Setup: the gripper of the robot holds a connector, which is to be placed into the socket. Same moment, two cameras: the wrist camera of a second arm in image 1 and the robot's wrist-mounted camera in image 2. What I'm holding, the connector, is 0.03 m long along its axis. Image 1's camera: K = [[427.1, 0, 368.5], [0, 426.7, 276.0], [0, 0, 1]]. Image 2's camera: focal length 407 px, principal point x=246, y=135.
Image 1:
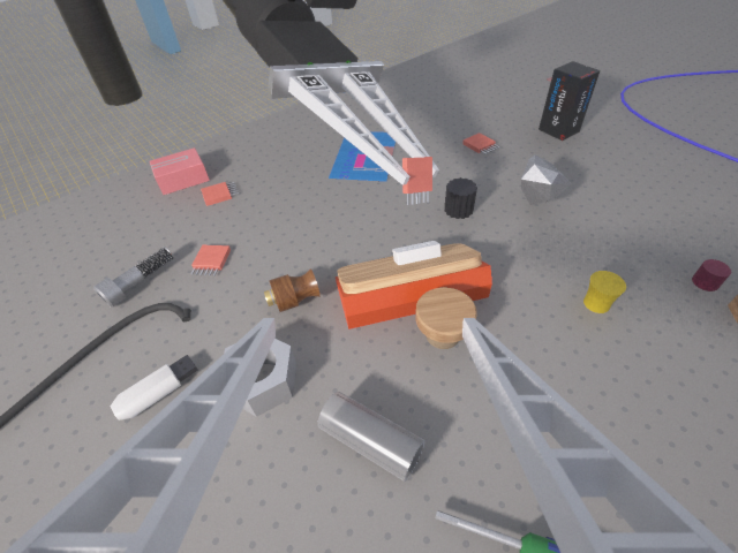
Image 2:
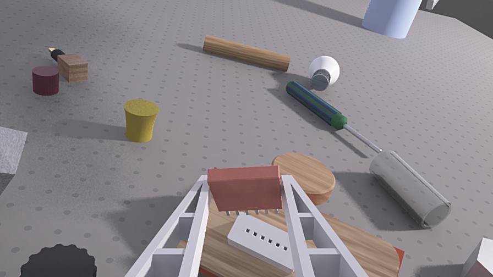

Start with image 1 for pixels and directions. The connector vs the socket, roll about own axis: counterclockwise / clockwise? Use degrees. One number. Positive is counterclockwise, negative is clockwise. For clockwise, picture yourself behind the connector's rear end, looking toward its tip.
26
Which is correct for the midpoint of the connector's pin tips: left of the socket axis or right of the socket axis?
right
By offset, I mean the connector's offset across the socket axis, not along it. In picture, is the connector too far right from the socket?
Yes
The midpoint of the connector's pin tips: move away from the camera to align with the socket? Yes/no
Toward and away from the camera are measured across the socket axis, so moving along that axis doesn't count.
no
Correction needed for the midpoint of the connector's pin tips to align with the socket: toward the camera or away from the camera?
toward
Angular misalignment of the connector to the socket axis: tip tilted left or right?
left
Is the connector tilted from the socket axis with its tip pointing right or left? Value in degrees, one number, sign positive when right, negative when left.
-7
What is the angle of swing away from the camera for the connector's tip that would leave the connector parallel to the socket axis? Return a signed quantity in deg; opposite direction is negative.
1
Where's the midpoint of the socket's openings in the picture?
x=415, y=246
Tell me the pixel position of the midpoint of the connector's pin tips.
x=418, y=203
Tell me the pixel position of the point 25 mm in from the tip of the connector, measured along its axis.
x=417, y=165
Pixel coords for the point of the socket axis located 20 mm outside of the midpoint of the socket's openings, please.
x=412, y=218
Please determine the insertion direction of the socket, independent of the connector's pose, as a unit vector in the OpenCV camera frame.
[0.16, 0.94, 0.29]
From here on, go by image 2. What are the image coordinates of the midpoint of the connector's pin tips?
x=252, y=213
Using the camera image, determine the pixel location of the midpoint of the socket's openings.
x=266, y=239
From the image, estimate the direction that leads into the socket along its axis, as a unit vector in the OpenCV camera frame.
[0.00, 0.52, 0.86]
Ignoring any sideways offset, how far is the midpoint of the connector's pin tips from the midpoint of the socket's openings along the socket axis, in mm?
28.6 mm
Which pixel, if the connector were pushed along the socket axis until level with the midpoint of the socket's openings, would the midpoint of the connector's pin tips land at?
x=251, y=237
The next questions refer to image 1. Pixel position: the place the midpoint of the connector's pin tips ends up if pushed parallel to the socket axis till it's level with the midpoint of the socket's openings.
x=423, y=244
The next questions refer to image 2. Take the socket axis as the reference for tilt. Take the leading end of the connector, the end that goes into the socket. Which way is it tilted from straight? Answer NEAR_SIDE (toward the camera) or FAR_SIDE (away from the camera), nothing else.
NEAR_SIDE
